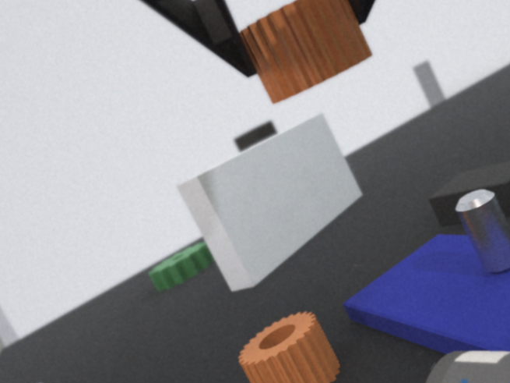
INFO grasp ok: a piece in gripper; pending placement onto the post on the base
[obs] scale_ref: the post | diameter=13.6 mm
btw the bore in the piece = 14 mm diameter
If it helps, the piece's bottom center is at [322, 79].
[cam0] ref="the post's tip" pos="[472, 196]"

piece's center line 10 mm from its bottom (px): [305, 44]
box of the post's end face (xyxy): [458, 189, 486, 203]
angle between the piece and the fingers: 67°
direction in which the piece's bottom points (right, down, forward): [0.43, 0.88, 0.19]
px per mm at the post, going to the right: 3.1
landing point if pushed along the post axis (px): [409, 260]

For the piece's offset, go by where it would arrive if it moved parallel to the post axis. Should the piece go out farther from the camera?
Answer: Yes

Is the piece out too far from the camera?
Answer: No

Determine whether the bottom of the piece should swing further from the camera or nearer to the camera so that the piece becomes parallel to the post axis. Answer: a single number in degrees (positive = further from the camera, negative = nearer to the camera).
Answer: -5

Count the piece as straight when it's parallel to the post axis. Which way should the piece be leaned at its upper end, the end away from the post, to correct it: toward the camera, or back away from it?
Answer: Back away from it

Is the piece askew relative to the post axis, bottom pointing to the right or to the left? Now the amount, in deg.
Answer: 0°
